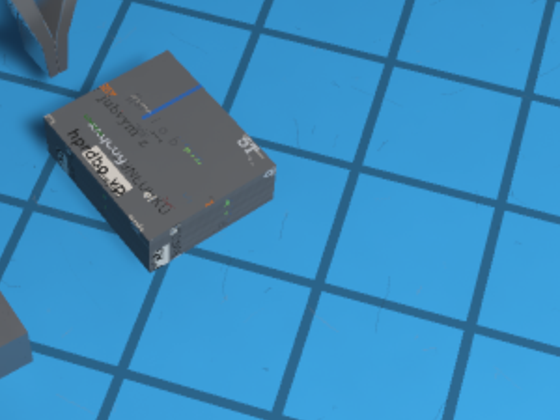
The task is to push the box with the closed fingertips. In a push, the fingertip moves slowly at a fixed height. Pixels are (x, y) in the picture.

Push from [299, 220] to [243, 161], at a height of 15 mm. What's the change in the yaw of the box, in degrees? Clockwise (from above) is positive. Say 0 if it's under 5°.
-15
